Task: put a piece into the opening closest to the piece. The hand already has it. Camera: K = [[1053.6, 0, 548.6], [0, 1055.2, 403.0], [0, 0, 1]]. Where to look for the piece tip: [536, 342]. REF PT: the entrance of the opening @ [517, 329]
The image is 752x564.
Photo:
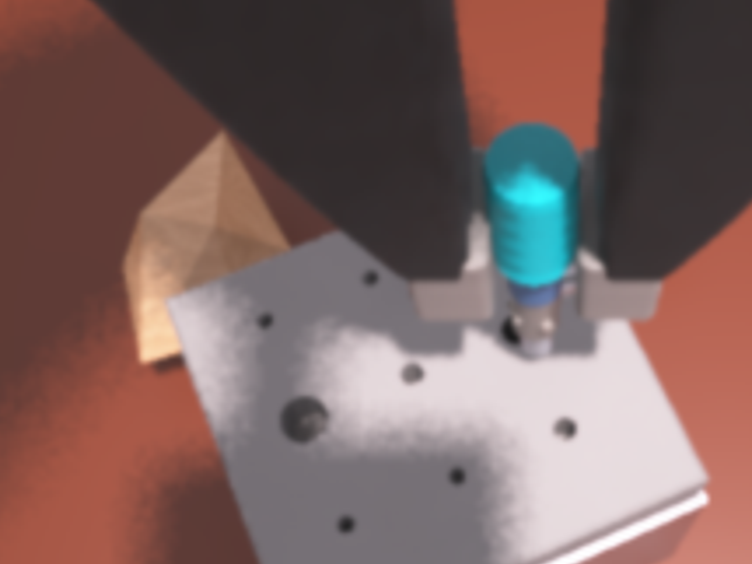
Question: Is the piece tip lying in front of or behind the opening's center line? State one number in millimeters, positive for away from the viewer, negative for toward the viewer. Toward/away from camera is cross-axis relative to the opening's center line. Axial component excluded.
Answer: -5.4
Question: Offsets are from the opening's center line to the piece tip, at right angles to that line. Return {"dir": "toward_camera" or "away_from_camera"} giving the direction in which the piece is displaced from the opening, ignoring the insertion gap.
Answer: {"dir": "toward_camera"}
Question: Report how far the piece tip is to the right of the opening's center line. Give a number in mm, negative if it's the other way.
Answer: +3.2
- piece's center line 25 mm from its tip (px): [535, 277]
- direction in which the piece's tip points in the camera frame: [0.00, 0.31, 0.95]
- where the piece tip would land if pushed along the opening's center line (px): [537, 357]
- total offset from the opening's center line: 6.3 mm
